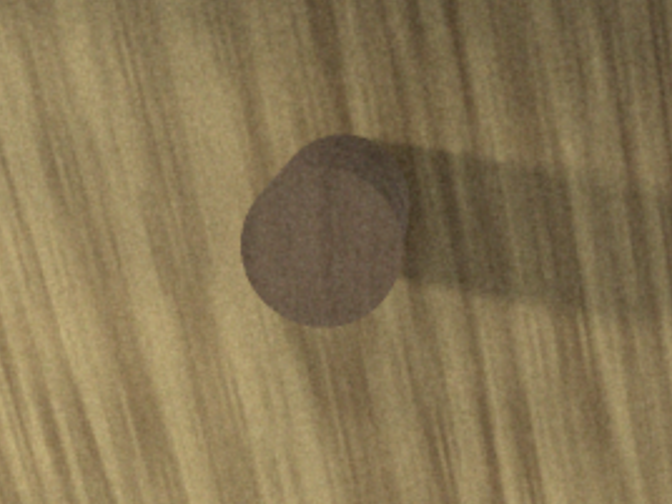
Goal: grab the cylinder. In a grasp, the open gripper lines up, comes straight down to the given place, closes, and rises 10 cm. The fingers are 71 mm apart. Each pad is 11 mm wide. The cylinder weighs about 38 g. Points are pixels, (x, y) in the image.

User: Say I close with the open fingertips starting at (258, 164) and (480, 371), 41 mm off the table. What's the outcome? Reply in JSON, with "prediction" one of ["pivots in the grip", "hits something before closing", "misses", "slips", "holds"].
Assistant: {"prediction": "holds"}
